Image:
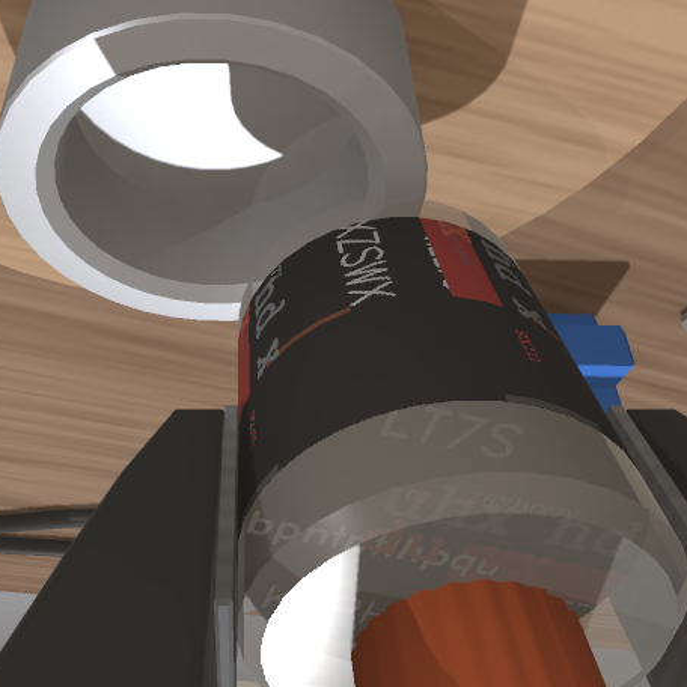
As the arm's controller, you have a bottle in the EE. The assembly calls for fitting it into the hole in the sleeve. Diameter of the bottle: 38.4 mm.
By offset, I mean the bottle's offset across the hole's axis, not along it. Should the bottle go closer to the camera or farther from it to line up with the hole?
Closer
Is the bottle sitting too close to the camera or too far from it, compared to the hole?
Too far
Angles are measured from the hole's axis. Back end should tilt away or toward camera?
away
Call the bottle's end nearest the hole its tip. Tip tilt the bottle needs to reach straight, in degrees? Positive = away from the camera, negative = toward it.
-21°
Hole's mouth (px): (212, 204)
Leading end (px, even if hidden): (377, 318)
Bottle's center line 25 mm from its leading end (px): (411, 446)
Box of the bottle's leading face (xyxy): [253, 205, 503, 411]
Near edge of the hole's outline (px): (190, 75)
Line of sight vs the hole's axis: 48 degrees
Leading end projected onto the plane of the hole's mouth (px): (372, 269)
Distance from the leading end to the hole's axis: 26 mm
